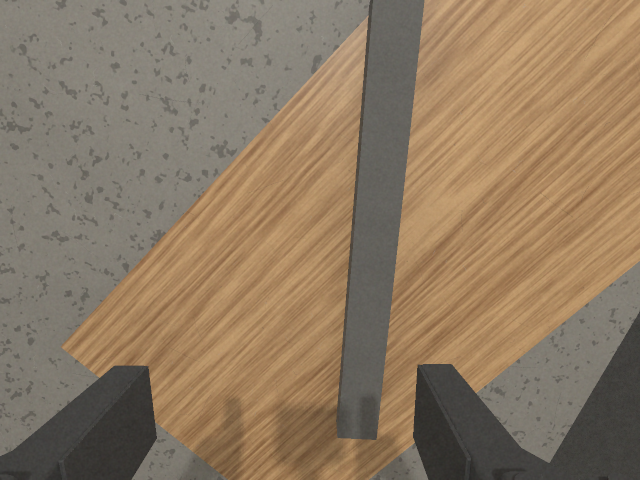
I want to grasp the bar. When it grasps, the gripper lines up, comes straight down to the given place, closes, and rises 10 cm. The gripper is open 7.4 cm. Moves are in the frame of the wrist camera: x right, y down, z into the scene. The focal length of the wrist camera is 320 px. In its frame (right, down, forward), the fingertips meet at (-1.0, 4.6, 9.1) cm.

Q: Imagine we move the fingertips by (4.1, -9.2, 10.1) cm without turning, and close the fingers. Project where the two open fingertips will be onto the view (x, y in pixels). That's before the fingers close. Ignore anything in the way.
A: (309, 163) and (433, 163)

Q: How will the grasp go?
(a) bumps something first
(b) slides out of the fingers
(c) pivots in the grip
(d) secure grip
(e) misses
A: d

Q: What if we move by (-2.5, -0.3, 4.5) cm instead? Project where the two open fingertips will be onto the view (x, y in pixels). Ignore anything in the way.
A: (149, 340) and (324, 340)

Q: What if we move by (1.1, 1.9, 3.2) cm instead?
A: (225, 410) and (418, 409)
